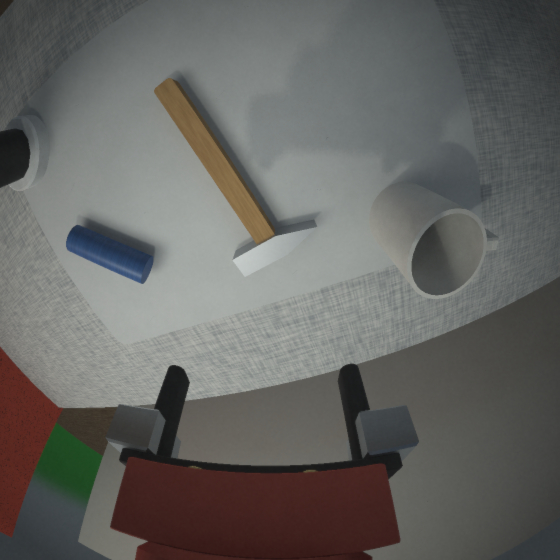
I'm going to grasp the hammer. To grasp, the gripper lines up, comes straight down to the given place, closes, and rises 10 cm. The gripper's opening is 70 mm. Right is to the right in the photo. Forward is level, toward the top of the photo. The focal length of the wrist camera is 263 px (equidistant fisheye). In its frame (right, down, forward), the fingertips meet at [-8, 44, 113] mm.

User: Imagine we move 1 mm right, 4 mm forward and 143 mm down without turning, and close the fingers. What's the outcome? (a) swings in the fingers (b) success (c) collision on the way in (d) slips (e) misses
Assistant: d

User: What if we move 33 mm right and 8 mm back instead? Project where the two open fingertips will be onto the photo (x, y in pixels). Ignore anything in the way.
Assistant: [258, 390] and [398, 380]

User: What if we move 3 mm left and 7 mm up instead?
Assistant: [178, 387] and [334, 388]

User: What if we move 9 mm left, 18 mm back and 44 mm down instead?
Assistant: [197, 339] and [308, 338]

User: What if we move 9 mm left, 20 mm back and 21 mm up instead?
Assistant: [172, 431] and [319, 435]

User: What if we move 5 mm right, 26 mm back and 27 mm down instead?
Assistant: [216, 368] and [333, 366]

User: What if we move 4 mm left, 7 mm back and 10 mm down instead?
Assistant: [188, 369] and [326, 368]

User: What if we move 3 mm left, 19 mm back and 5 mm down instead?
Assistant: [192, 390] and [325, 390]

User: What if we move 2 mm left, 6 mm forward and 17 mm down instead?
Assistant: [189, 342] and [331, 341]
